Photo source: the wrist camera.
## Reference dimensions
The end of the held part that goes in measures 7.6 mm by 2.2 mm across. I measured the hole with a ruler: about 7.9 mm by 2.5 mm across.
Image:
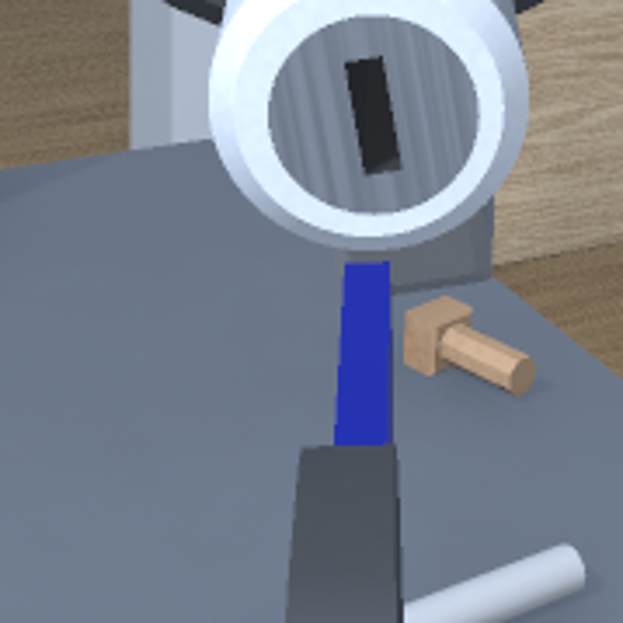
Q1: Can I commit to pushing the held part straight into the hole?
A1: No. Swing the held part's rear end 2° to the far side, pivoting on its tip. Twist it 8° counterclockwise, as seen from its rear end. Then push it straight in.
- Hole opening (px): [373, 116]
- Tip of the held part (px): [370, 310]
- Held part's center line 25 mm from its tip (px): [363, 546]
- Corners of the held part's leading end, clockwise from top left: [347, 290], [391, 288], [392, 330], [349, 331]
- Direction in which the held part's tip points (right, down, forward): [0.00, -0.28, 0.96]
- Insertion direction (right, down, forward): [0.00, -0.31, 0.95]
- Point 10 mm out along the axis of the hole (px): [372, 172]
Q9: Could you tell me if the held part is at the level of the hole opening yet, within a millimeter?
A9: No
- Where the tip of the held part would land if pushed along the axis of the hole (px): [373, 116]
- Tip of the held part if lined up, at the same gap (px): [370, 310]
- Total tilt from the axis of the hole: 2°
